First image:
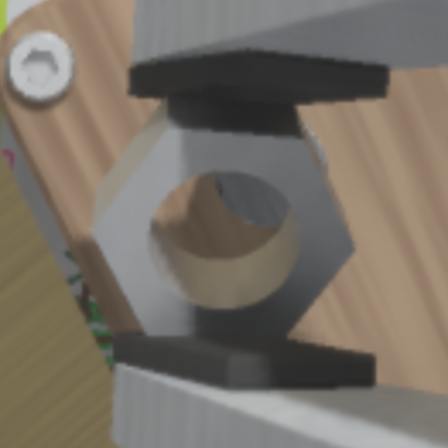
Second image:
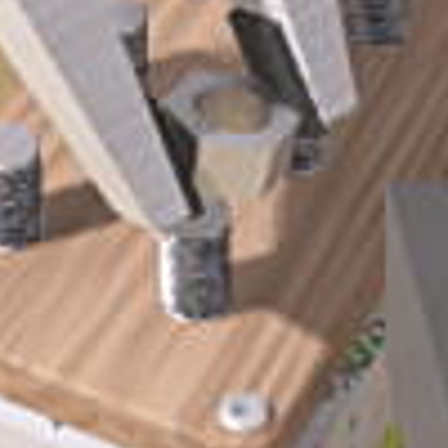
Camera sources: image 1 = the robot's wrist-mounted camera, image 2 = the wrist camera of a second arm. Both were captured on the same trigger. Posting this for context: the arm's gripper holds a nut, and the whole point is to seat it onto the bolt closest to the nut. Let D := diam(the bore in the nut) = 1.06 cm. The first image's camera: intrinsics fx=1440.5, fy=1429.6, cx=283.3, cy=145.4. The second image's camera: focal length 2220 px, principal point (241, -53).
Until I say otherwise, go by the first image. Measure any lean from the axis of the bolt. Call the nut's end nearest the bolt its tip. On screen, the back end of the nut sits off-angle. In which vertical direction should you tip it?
Up

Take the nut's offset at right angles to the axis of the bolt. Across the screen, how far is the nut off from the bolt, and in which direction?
4.8 mm to the left
